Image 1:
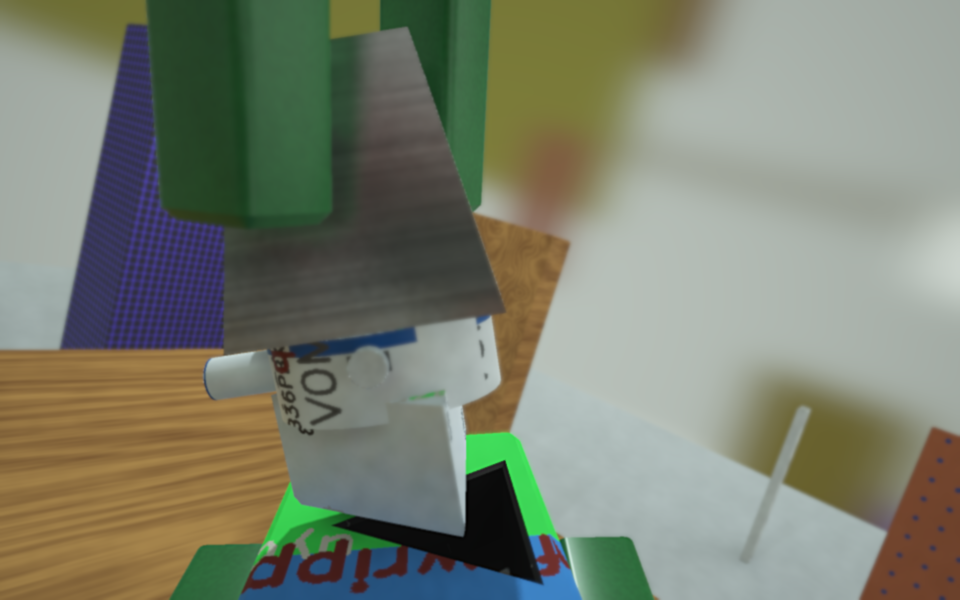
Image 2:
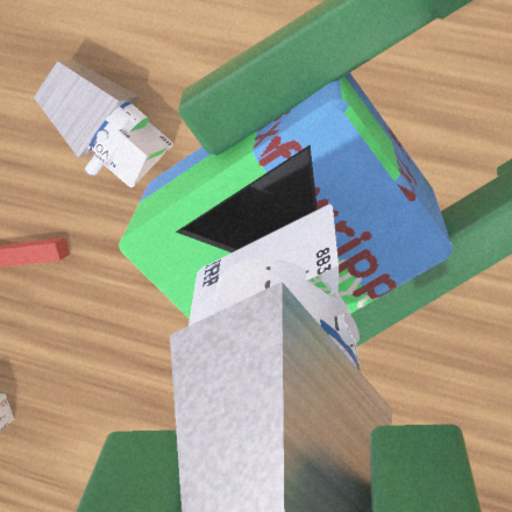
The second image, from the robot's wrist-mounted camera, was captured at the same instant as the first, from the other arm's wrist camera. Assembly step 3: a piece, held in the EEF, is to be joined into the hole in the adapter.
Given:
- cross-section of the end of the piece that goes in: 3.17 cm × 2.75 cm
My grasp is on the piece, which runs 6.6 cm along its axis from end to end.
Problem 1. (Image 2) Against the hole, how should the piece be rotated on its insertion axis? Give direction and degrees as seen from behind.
Anticlockwise 5°

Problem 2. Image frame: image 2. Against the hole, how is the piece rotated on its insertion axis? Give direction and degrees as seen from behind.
Clockwise 5°

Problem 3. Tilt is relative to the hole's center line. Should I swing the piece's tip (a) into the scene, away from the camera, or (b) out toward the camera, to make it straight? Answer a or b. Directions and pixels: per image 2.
a

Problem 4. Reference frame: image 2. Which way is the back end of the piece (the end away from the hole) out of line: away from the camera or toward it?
Away from the camera

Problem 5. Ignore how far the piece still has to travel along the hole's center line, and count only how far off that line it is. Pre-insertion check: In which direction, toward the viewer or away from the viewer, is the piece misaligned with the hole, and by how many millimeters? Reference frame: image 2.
Away from the viewer, 6.3 mm

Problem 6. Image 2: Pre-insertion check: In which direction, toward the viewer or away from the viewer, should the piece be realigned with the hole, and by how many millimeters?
Toward the viewer, 6.3 mm

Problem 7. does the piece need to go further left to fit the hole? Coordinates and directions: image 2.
yes

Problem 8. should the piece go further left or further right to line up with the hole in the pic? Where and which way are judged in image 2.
further left

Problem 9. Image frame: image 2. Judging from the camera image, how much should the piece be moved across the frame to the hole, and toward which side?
4.3 mm toward the left

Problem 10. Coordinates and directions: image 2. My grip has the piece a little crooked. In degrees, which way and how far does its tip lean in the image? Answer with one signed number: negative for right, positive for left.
3°

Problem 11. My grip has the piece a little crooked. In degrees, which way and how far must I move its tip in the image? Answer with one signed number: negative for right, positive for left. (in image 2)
-3°

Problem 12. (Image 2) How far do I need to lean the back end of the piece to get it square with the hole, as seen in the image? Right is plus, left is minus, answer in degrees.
-3°
